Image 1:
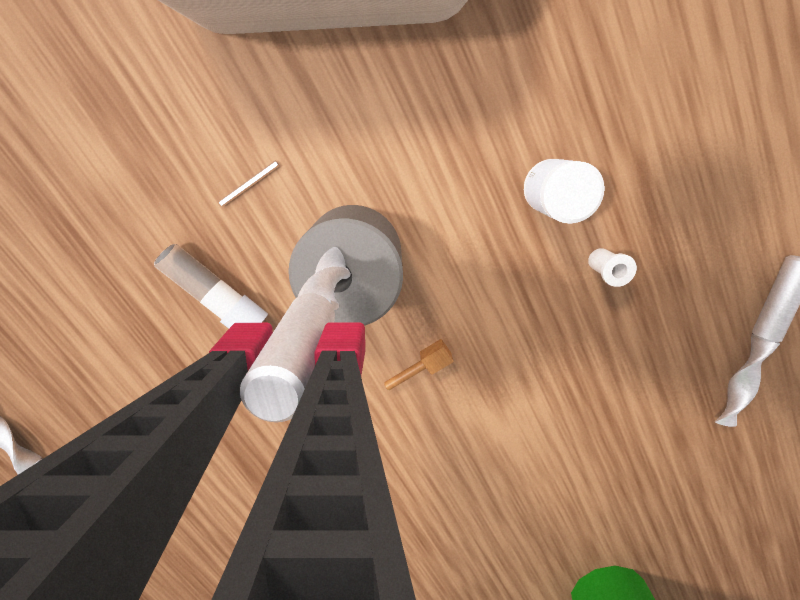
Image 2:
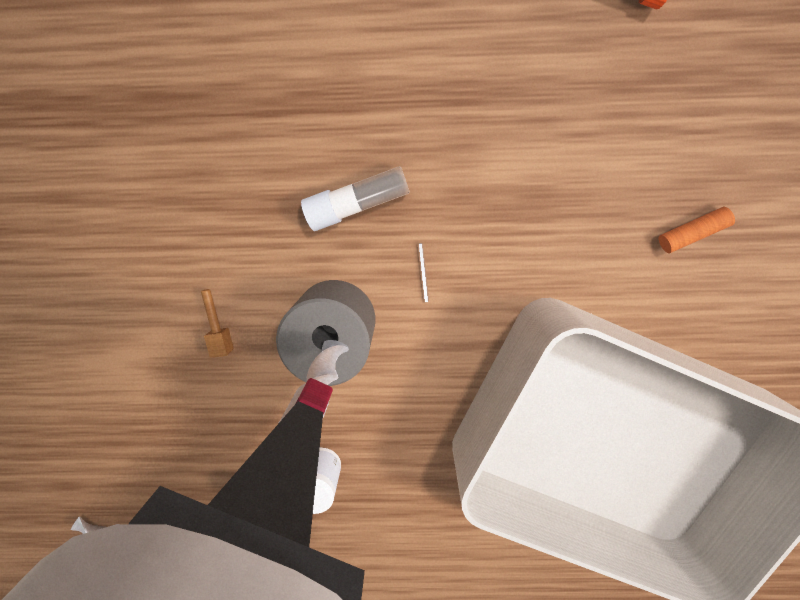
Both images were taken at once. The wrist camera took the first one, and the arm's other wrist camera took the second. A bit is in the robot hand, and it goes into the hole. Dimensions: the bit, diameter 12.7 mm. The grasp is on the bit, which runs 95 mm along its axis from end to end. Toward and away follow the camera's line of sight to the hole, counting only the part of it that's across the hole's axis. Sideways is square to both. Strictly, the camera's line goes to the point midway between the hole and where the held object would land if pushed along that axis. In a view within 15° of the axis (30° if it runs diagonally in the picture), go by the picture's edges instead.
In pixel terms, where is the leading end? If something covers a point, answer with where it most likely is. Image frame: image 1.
[337, 262]
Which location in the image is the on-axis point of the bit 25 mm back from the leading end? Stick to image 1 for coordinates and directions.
[327, 282]
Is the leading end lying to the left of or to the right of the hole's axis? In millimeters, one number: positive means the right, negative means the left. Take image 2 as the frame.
6.5
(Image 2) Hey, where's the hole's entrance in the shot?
[325, 337]
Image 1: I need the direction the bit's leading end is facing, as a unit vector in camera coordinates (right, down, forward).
[0.00, -0.35, 0.94]
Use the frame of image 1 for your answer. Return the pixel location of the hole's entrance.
[336, 277]
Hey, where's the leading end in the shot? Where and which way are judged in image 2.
[336, 346]
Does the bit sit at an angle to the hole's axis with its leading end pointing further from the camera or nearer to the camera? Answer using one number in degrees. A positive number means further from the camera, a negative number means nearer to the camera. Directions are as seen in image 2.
1
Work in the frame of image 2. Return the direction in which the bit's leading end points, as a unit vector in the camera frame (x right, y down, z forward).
[0.02, -0.25, 0.97]
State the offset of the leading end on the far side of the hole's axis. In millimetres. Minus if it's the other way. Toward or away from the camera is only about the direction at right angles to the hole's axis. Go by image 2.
1.2
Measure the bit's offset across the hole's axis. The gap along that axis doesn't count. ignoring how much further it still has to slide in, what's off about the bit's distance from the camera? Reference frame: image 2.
it's too far
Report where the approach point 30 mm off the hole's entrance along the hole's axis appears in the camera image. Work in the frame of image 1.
[325, 303]
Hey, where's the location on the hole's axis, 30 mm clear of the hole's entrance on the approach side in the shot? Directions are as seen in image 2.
[311, 363]
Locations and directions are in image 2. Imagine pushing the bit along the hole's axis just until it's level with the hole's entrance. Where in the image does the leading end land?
[336, 345]
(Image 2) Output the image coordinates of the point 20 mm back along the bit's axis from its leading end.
[328, 362]
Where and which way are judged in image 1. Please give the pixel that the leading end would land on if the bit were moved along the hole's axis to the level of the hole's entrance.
[338, 261]
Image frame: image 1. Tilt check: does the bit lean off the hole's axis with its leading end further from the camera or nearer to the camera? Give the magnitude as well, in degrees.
1 degree nearer
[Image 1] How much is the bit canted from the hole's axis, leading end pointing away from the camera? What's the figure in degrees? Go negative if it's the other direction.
-1
